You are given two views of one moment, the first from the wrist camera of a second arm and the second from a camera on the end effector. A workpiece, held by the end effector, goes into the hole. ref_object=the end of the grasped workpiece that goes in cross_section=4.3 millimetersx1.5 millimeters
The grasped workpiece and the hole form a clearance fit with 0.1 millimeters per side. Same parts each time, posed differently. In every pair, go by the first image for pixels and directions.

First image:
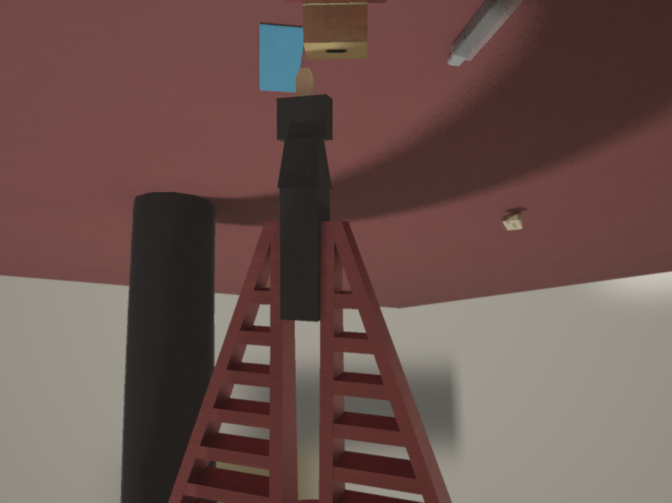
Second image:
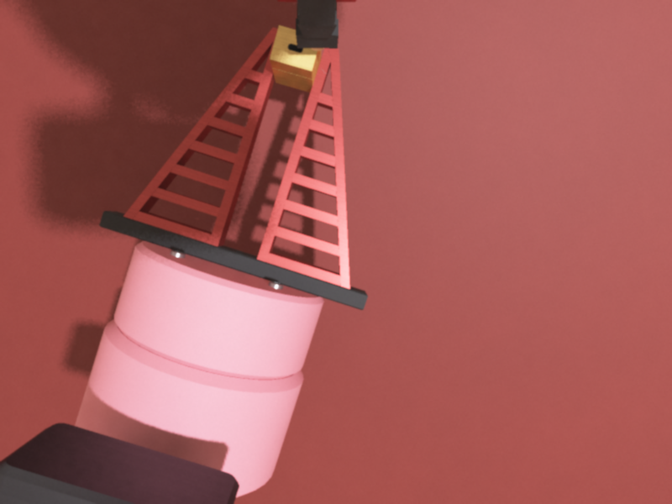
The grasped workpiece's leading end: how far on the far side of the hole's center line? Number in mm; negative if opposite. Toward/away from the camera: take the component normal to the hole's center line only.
0.7
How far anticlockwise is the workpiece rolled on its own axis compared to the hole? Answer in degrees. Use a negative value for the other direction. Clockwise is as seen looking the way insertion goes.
16
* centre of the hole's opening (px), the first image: (336, 51)

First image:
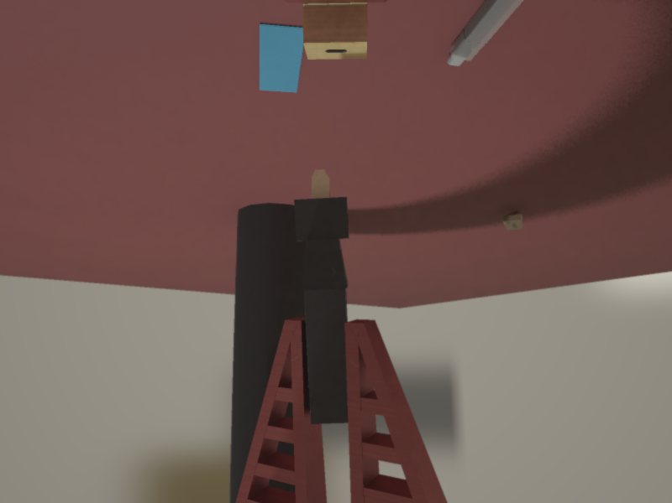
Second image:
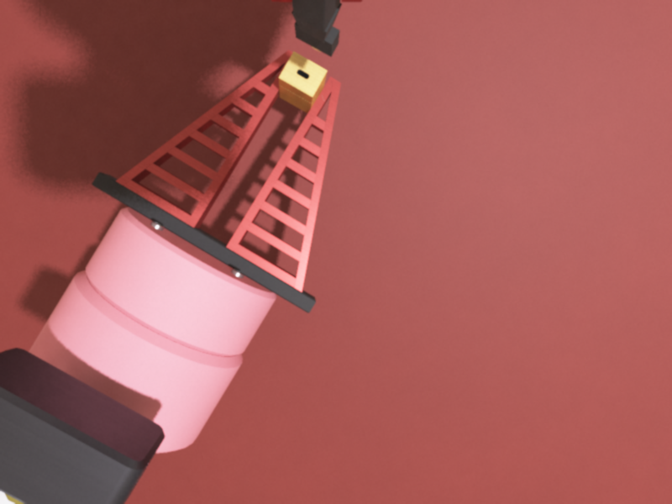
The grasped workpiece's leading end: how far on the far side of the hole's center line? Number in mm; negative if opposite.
0.6
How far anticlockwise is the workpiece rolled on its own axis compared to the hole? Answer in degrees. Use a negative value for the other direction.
1
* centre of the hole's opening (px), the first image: (336, 51)

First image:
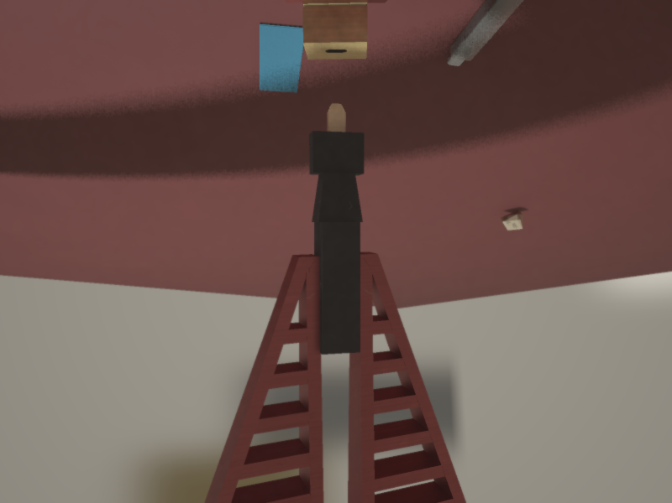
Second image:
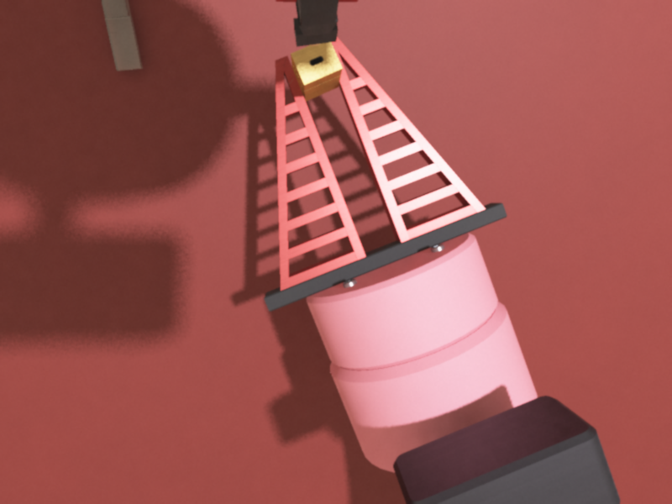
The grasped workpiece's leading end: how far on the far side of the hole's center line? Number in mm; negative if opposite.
1.6
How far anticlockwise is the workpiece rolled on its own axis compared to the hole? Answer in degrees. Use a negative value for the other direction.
-16
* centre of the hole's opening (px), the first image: (336, 51)

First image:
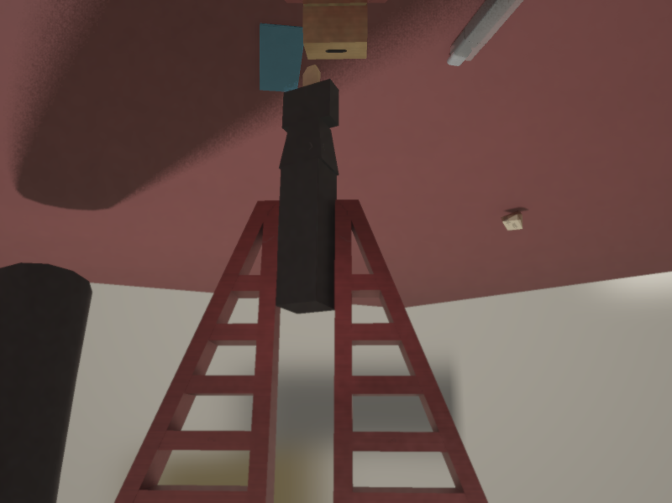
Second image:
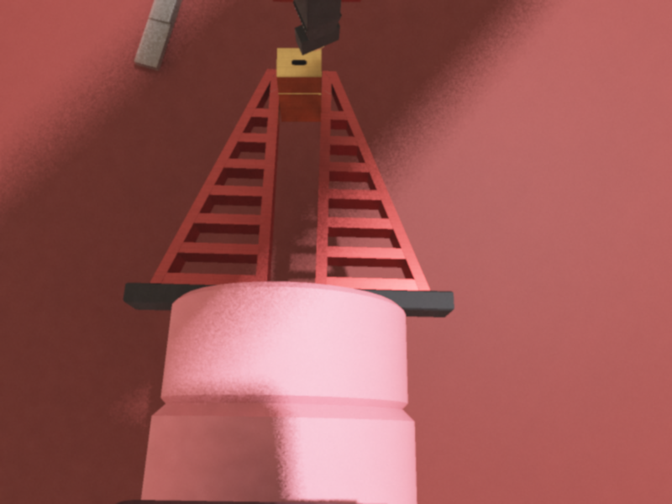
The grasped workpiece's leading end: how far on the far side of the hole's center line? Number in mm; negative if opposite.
3.3
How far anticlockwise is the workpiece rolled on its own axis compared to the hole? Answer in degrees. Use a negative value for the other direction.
23
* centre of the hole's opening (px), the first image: (336, 51)
